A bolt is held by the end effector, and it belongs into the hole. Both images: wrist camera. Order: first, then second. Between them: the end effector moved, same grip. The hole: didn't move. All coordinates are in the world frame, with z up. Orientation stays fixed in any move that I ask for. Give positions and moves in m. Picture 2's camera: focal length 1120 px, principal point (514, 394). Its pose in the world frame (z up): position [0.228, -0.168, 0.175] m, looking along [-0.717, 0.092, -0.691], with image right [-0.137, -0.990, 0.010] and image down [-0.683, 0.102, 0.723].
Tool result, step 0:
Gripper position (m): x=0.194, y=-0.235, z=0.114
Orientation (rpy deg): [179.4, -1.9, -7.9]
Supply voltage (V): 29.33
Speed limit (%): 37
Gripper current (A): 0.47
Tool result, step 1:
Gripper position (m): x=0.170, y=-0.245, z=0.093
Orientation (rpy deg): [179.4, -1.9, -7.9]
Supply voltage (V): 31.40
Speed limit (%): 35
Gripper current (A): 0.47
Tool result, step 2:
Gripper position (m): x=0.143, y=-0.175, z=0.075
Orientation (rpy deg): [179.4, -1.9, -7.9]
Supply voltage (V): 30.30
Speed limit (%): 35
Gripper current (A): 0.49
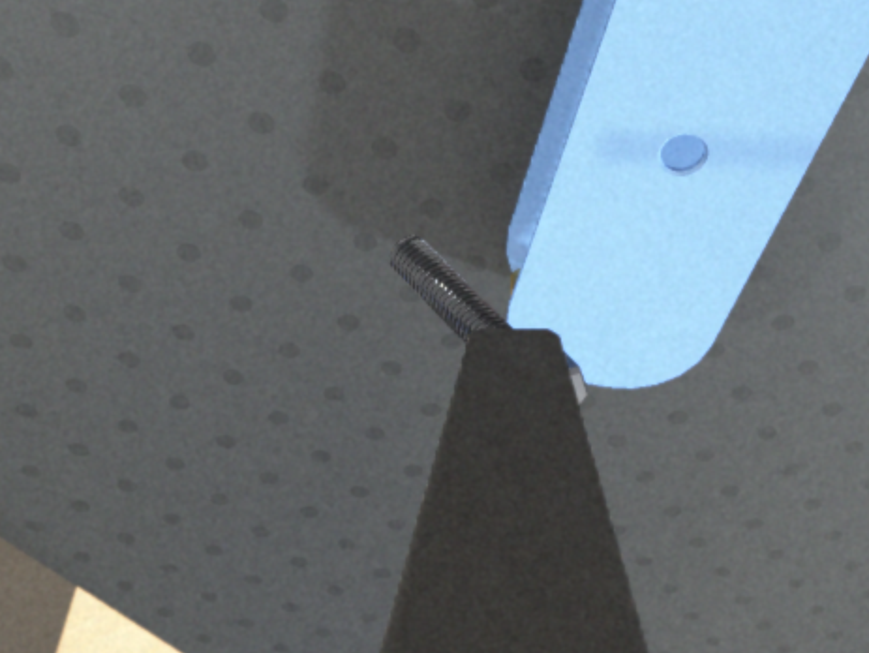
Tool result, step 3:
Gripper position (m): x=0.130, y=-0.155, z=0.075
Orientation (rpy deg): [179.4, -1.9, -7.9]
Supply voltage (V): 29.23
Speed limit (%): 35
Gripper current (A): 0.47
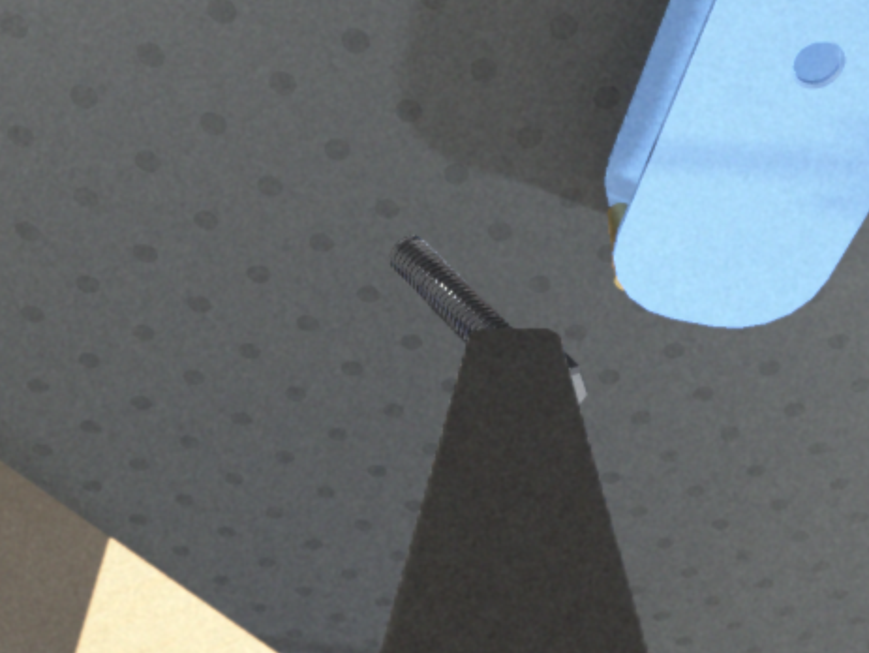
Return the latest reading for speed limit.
35%

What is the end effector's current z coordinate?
0.075
